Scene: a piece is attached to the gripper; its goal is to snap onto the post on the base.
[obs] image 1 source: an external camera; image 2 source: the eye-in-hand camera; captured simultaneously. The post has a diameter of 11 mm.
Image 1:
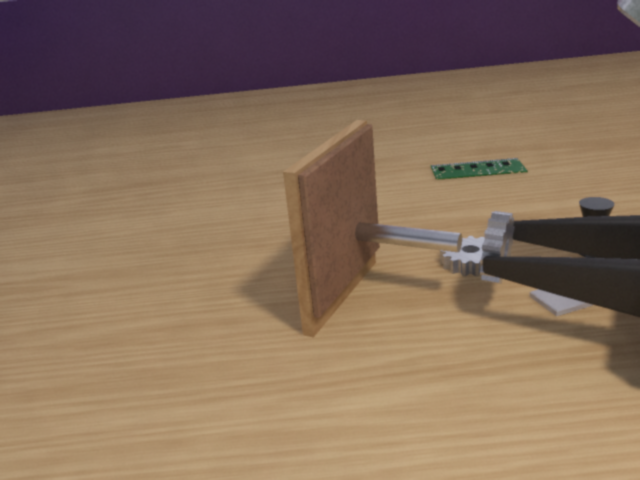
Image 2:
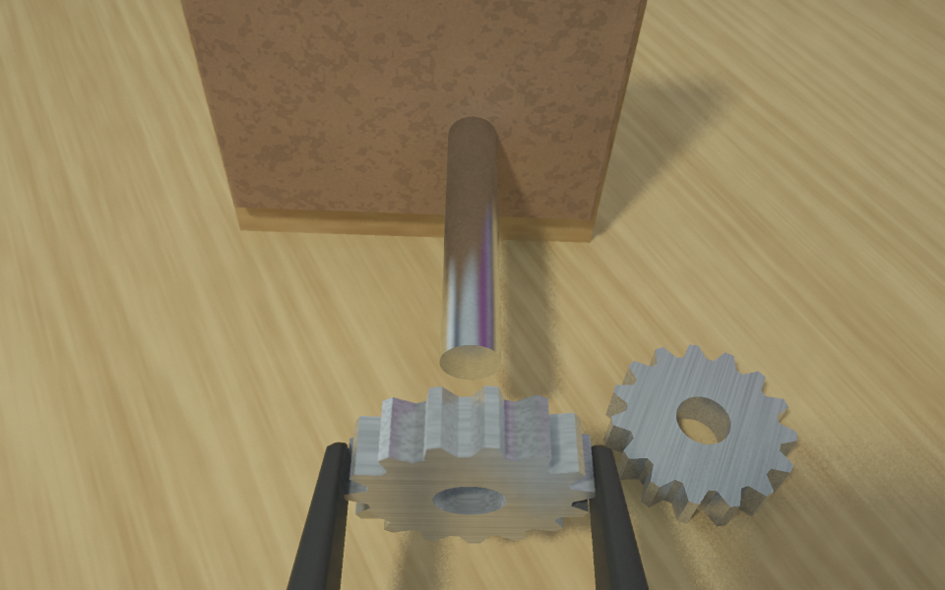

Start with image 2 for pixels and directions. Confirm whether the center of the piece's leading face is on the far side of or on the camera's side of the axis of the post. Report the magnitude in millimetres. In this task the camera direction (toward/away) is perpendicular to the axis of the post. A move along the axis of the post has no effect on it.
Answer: Camera's side, 0.2 mm
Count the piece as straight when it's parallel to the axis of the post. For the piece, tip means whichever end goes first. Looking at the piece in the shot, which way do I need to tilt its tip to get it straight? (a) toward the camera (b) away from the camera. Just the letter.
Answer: b
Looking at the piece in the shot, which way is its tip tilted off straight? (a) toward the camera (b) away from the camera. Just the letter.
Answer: a
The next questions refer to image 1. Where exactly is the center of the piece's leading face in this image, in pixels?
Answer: [488, 246]
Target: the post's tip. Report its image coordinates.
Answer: [459, 242]
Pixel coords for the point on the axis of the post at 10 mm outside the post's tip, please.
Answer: [477, 245]
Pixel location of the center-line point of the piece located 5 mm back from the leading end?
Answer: [498, 247]
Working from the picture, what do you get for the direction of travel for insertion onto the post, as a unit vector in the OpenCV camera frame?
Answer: [-0.89, -0.11, 0.43]
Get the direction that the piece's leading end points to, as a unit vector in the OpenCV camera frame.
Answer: [-0.90, -0.15, 0.41]
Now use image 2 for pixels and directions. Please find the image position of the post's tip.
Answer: [470, 362]
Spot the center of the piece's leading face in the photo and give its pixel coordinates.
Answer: [469, 444]
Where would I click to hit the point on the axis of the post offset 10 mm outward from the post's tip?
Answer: [470, 412]
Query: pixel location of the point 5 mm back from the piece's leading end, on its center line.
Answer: [469, 473]
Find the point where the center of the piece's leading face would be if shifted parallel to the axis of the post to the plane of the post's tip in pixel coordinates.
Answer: [470, 362]
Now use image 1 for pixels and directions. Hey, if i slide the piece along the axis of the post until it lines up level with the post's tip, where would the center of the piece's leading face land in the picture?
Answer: [459, 242]
